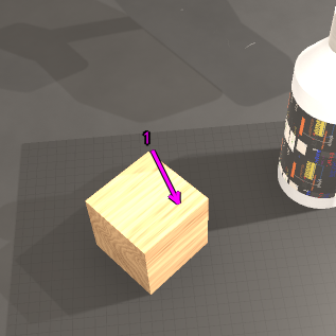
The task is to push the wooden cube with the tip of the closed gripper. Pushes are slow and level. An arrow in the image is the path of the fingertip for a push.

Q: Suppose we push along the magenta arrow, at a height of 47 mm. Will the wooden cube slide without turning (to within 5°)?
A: No.
